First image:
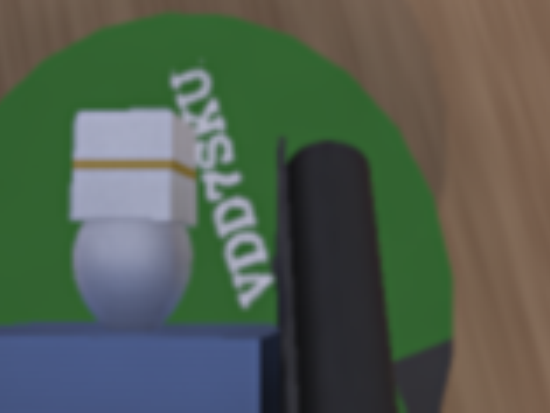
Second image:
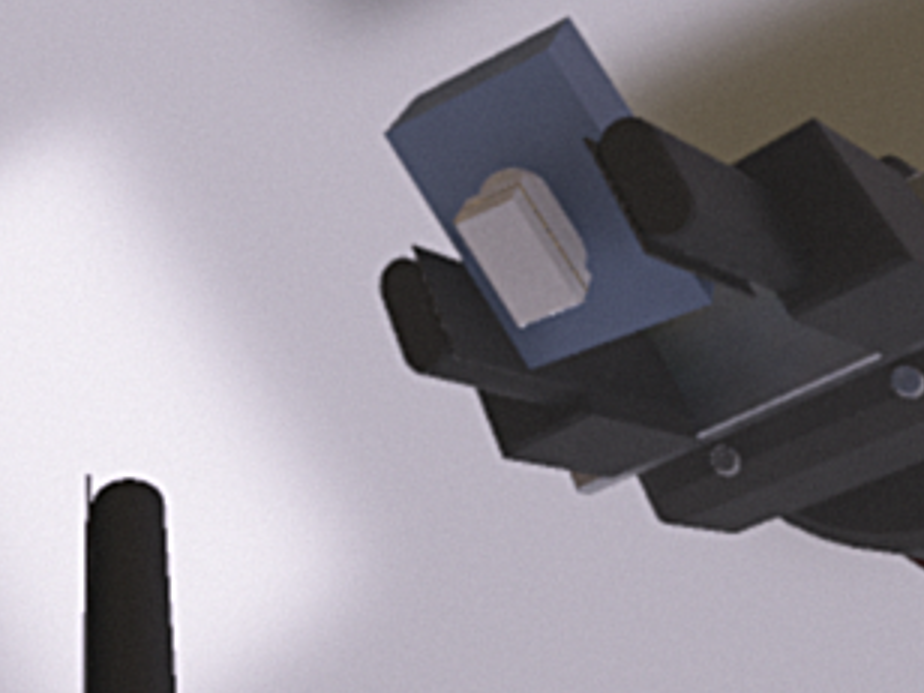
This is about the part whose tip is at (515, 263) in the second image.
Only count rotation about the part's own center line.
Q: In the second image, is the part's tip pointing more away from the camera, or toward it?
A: Toward
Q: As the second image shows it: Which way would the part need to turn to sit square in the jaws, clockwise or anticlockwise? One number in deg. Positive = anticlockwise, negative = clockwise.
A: 7.2
